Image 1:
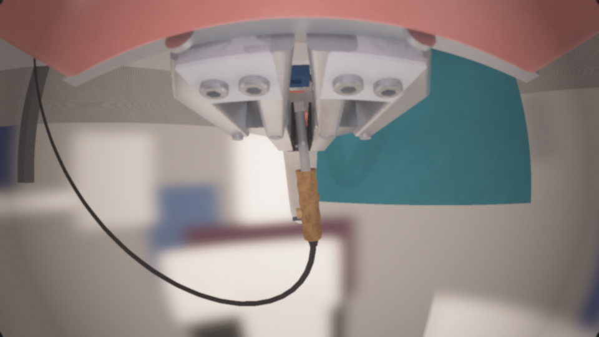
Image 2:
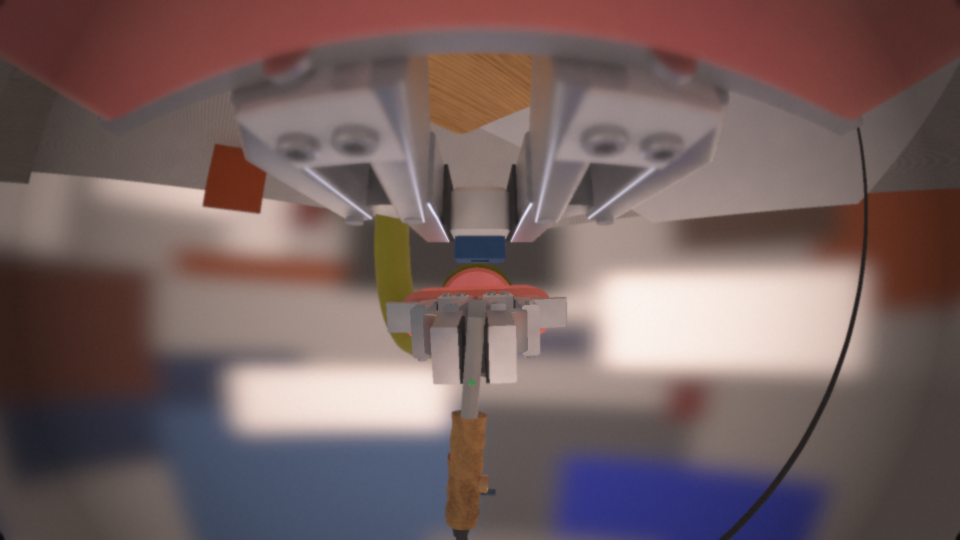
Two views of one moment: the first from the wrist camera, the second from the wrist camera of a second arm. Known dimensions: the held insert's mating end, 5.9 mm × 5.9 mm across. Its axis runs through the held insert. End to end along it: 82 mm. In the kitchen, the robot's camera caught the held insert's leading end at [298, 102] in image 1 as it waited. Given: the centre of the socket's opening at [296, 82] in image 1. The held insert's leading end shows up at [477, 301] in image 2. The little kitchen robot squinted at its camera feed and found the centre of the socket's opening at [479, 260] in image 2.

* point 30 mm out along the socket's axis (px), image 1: [297, 130]
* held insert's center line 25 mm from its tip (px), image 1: [303, 145]
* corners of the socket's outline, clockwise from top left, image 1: [290, 80], [301, 79], [301, 83], [291, 84]
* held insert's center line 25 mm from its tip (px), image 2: [472, 373]
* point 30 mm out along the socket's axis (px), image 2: [479, 348]
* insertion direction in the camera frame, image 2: [0.00, -1.00, 0.07]
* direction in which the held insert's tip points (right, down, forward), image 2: [0.07, -0.97, 0.22]
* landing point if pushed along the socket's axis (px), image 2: [477, 261]
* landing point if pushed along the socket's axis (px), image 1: [297, 81]

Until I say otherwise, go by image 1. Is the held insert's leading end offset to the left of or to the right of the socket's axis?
right

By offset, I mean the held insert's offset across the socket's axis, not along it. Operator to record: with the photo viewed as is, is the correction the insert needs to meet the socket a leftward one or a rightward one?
Leftward

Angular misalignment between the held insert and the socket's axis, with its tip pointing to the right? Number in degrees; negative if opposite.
-4

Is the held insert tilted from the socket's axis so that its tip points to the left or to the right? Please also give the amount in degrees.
4 degrees left

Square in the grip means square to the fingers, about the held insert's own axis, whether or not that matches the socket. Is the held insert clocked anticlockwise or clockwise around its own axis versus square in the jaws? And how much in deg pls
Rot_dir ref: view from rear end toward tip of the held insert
Unclear from this view: probably between 33 degrees clockwise and 13 degrees anticlockwise. A closer look or another angle would help.

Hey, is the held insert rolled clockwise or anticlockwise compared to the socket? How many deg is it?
Hard to tell from this view: somewhere between 23 degrees clockwise and 22 degrees anticlockwise. A closer look or another angle would help.

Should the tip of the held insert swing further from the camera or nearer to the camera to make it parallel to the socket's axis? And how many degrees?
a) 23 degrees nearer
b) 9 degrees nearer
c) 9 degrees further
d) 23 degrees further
c

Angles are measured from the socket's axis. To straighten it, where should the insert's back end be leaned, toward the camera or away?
It should be leaned toward the camera.
